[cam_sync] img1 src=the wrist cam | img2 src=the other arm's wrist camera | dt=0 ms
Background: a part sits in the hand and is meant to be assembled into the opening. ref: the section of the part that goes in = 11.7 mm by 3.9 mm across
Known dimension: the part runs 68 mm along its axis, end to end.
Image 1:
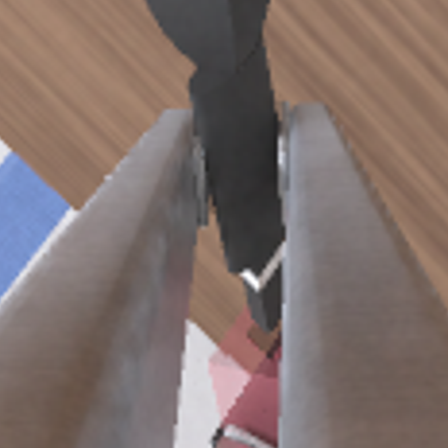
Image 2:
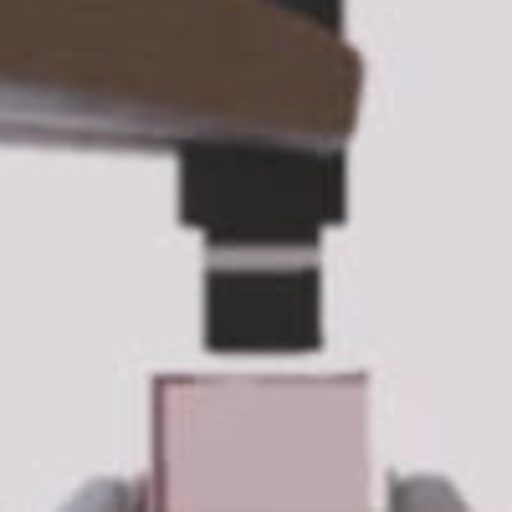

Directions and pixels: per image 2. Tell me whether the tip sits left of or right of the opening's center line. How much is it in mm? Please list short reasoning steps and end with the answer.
Tip at (264, 354), opening at (263, 377)
Gap along the axis ≈ 2.3 mm
Pushed straight in, it lands at (264, 377)
Its miss has a component of 1.2 px right
Scale that way ≈ 10.25 px/mm
Offset = 1.2 / 10.25 = 0.1 mm
Final answer: 0.1 mm right
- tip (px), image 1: (275, 306)
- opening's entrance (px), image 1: (277, 319)
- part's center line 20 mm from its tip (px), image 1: (252, 189)
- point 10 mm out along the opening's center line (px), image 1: (266, 263)
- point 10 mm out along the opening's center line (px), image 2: (262, 275)
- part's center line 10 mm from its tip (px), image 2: (263, 252)
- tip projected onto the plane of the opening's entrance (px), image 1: (278, 319)
